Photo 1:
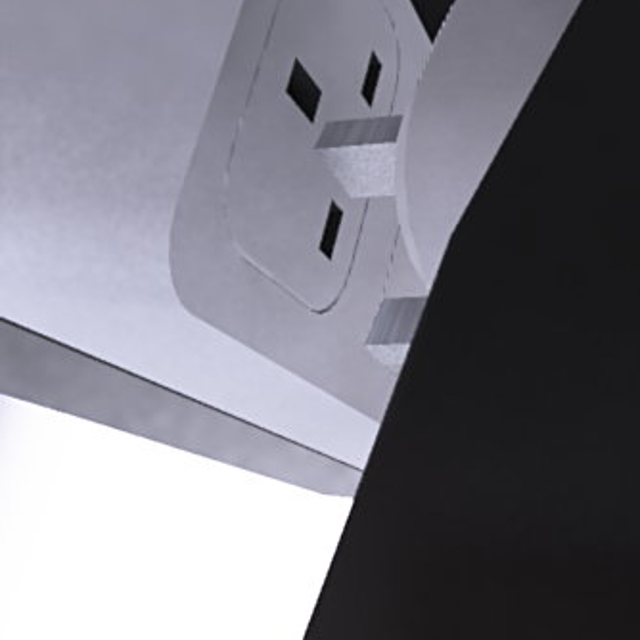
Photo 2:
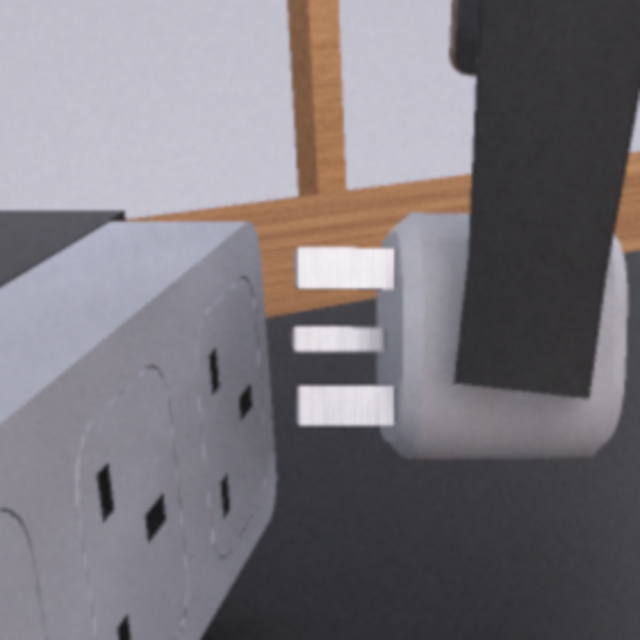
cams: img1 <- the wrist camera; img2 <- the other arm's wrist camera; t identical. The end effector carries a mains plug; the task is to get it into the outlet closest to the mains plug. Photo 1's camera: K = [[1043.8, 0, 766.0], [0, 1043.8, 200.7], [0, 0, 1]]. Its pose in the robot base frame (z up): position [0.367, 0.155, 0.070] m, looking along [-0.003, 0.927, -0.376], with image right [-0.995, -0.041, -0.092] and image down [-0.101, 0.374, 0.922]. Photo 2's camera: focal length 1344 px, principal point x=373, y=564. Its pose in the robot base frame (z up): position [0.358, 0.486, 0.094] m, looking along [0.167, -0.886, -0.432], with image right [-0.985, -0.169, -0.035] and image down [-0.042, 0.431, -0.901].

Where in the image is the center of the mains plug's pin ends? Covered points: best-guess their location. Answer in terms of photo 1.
x=369, y=204
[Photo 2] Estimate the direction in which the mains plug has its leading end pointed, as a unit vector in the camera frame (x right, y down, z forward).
[-0.99, 0.01, -0.10]
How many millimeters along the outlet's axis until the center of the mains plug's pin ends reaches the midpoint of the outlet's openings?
9.8 mm
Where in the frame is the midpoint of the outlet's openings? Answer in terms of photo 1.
x=326, y=120
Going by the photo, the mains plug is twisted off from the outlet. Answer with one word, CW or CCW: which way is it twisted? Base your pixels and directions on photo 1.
CW
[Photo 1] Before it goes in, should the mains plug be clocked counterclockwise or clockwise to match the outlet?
counterclockwise
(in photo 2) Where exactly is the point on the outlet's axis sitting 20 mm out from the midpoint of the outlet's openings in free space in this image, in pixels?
x=348, y=418
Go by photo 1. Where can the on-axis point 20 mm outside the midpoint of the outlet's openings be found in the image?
x=488, y=136
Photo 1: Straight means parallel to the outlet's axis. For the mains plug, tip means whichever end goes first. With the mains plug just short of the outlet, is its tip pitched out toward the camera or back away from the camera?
Back away from the camera
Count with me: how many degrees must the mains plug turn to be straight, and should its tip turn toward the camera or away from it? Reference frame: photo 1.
13 degrees, toward the camera.
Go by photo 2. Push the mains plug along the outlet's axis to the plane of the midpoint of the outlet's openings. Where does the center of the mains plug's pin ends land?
x=237, y=337
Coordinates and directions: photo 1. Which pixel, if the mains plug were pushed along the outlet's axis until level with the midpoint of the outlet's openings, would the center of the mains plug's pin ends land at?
x=283, y=195
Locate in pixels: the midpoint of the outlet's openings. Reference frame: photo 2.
x=234, y=416
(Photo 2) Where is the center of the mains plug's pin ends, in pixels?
x=292, y=338
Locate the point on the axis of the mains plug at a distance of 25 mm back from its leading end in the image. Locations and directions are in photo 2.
x=437, y=339
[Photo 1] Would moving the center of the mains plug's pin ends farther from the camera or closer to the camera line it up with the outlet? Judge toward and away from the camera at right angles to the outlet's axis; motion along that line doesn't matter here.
Farther
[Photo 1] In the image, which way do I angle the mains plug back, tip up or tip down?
Tip up
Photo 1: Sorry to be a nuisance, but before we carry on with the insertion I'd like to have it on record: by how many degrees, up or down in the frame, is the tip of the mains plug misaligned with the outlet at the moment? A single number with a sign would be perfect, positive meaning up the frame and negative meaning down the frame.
-9°
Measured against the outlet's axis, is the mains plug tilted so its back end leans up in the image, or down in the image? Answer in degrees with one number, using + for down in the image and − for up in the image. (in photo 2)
-1
